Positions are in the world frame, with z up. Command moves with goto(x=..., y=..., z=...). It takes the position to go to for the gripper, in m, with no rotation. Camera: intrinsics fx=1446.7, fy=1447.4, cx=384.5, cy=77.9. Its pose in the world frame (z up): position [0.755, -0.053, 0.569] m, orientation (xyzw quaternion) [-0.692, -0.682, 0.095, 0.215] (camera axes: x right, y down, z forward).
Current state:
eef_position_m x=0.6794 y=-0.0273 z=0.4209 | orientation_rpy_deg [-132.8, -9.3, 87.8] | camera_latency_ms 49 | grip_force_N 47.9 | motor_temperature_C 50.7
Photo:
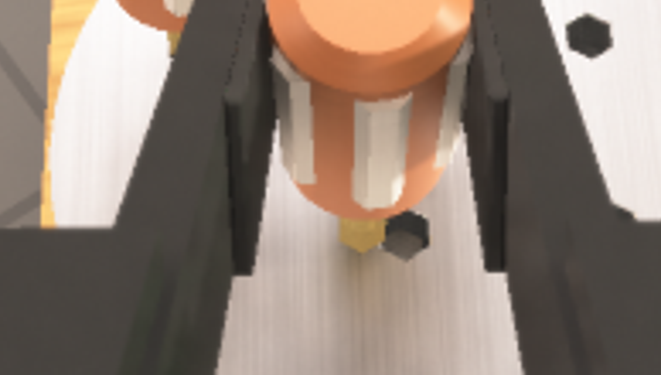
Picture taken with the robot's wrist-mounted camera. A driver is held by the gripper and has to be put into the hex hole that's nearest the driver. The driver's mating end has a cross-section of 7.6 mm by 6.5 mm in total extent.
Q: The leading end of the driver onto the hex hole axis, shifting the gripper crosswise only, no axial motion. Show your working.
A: Now at x=0.6794 y=-0.0273 z=0.4209
Move by x=0.0001 y=0.0063 z=0.0007
x: 0.6794 + 0.0001 = 0.6795
y: -0.0273 + 0.0063 = -0.0210
z: 0.4209 + 0.0007 = 0.4216
Answer: goto(x=0.6795, y=-0.0210, z=0.4216)
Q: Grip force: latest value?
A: 47.9 N
